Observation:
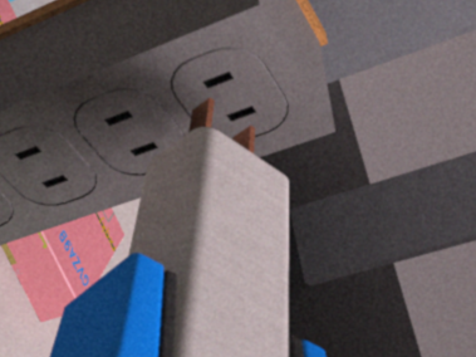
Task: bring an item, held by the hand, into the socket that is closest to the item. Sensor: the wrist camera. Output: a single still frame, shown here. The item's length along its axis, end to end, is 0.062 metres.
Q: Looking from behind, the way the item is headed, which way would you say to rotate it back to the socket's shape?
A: Clockwise.

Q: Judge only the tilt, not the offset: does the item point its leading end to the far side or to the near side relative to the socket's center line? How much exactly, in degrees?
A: 3° to the near side

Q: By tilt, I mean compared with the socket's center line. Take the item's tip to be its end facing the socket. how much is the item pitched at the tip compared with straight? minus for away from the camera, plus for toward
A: +3°

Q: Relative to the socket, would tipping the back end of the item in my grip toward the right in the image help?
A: Yes

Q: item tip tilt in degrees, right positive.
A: 4

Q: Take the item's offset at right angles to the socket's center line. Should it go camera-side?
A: No.

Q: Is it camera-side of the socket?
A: Yes.
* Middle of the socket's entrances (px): (230, 97)
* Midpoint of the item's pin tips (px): (223, 118)
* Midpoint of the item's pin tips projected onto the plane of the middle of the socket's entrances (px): (224, 86)
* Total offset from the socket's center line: 4 mm
